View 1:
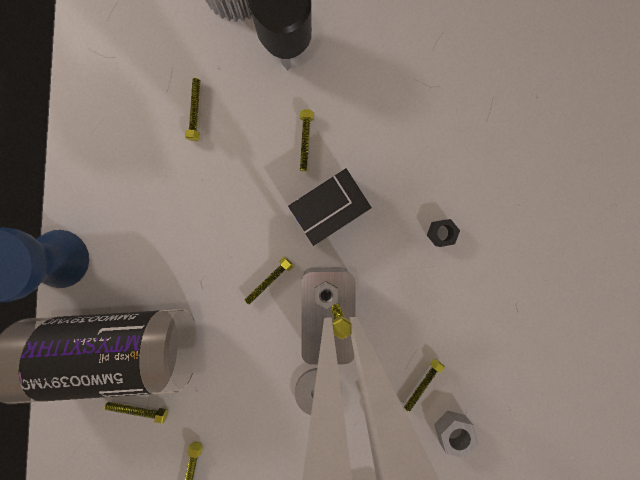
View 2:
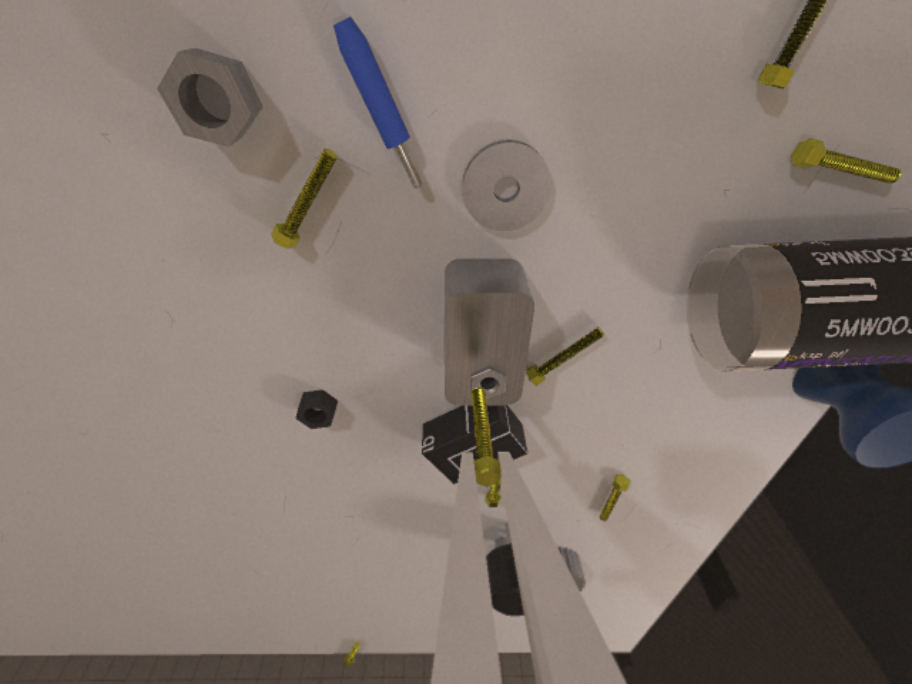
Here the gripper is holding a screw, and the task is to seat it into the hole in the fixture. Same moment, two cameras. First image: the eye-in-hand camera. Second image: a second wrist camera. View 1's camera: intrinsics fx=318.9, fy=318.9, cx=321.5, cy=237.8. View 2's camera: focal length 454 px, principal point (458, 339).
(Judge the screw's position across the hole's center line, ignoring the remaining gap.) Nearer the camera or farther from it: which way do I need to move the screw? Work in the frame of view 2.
Farther from it.

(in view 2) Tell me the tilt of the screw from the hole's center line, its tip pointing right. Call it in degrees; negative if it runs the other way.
0
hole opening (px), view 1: (326, 295)
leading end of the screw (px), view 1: (335, 308)
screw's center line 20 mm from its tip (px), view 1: (338, 316)
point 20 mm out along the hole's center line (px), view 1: (327, 302)
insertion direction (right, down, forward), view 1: [-0.03, -0.02, 1.00]
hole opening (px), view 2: (488, 385)
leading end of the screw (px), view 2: (478, 391)
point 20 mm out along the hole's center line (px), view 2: (492, 417)
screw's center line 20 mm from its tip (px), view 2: (482, 426)
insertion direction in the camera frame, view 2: [-0.04, -0.60, 0.80]
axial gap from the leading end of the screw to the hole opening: 10.8 mm
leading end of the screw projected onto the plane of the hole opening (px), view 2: (476, 375)
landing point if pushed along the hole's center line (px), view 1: (334, 304)
